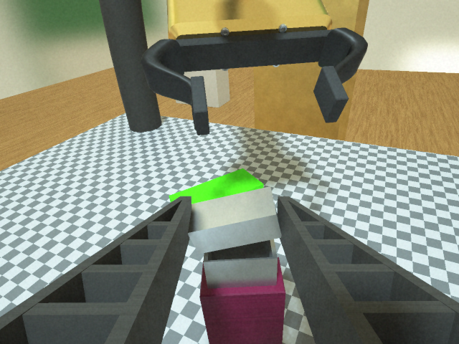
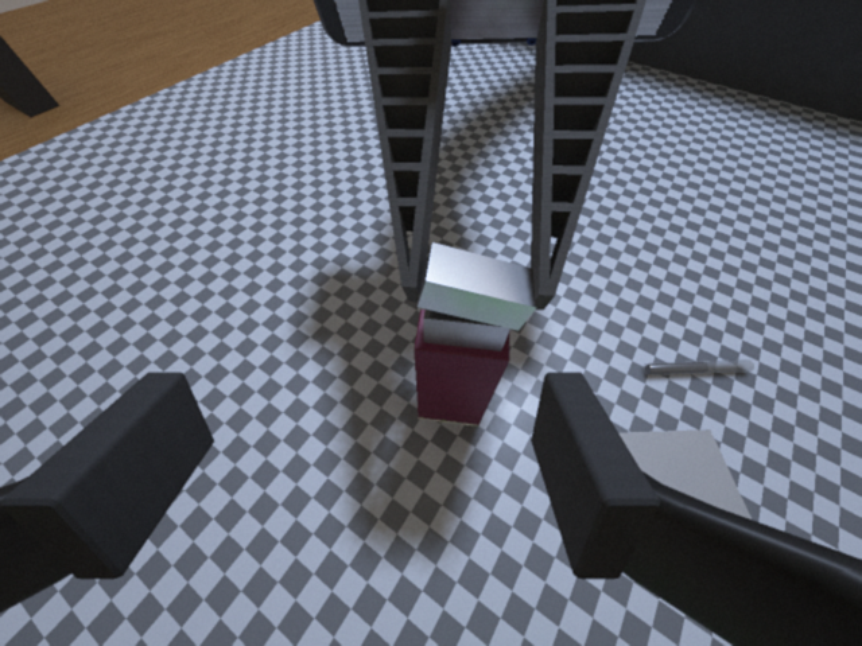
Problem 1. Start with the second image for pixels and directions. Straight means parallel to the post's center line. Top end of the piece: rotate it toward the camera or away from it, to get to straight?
Toward

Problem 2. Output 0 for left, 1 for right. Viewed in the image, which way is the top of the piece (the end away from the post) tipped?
1

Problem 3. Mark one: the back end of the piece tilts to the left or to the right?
right

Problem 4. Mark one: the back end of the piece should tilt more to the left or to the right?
left

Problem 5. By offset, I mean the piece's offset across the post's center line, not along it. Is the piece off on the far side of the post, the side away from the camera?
No
